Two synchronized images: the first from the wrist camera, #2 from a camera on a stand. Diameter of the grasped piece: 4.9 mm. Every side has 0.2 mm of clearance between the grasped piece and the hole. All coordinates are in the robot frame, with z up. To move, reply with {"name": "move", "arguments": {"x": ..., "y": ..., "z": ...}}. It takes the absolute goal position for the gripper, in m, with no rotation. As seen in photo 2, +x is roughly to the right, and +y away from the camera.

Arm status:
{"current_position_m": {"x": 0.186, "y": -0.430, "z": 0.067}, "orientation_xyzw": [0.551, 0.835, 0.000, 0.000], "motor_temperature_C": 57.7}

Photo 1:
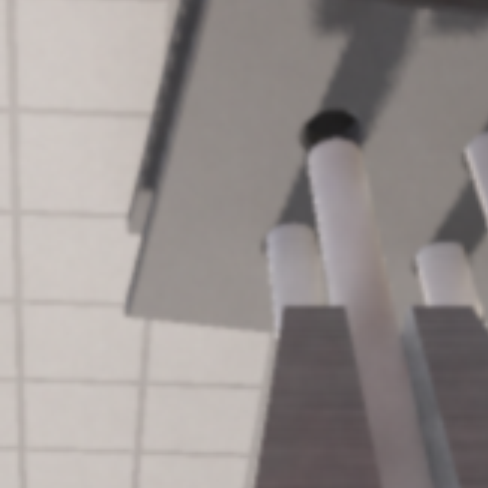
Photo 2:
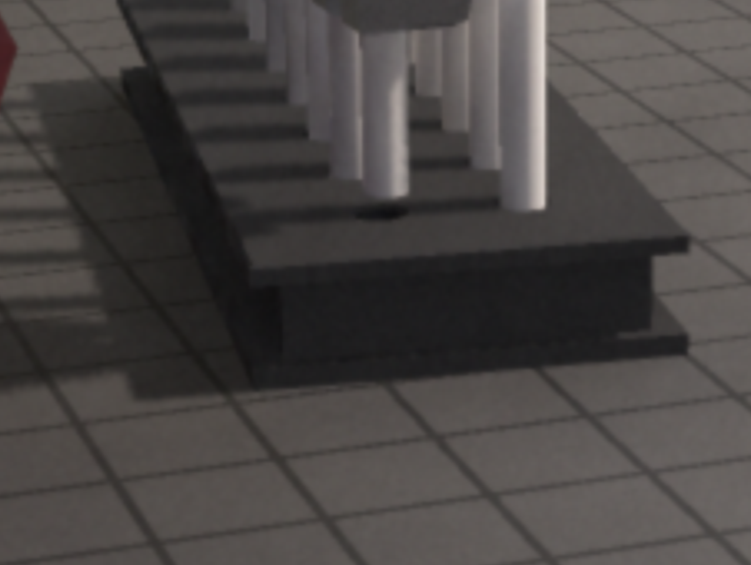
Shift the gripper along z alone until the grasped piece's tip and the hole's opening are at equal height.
{"name": "move", "arguments": {"x": 0.186, "y": -0.430, "z": 0.065}}
